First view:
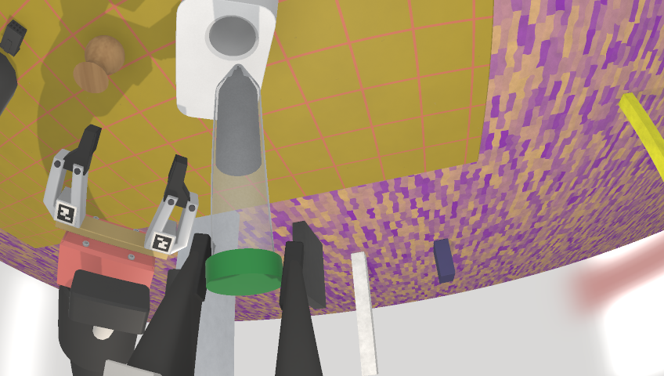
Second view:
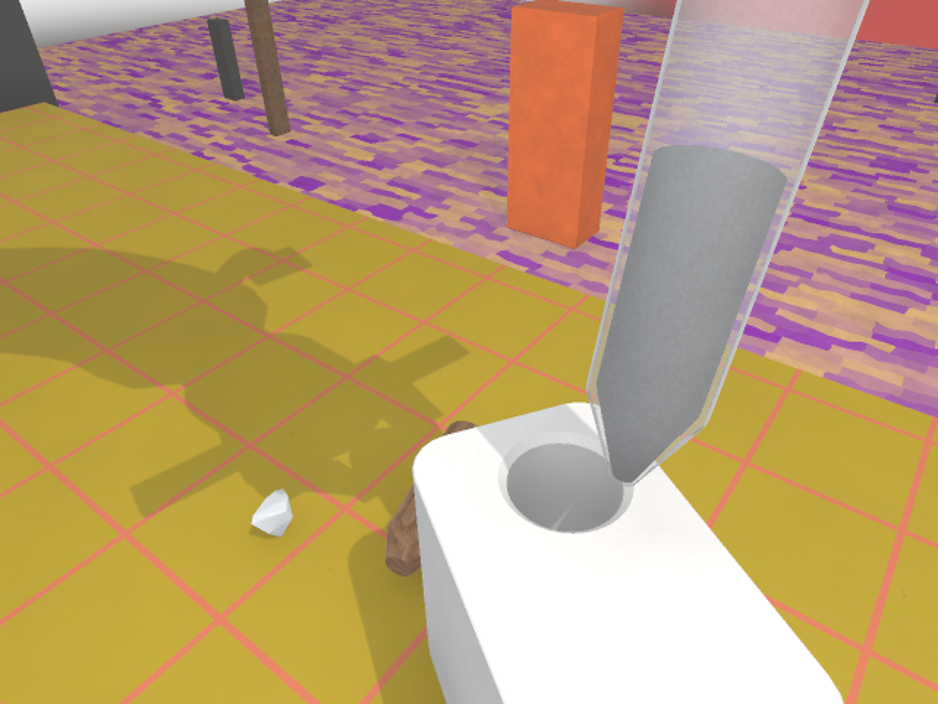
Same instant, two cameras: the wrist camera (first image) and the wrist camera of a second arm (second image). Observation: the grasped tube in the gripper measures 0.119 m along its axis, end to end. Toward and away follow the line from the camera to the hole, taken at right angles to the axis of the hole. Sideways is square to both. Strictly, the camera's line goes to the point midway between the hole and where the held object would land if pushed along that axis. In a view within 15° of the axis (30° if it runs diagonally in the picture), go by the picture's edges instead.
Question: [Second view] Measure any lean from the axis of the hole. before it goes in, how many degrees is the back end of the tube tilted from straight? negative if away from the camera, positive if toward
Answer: -4°
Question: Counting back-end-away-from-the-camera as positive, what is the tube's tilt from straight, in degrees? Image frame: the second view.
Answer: 4 degrees
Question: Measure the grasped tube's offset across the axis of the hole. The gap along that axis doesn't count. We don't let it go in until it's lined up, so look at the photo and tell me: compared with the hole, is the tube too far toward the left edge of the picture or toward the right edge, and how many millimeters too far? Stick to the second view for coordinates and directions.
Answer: Toward the right edge, 12.2 mm
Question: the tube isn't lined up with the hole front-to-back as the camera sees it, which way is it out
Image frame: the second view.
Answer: forward, toward the camera
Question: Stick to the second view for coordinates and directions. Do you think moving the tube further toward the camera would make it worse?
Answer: Yes
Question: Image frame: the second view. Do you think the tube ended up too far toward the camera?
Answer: Yes
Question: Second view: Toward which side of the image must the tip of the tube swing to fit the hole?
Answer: Right
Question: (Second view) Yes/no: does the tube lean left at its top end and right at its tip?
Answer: no
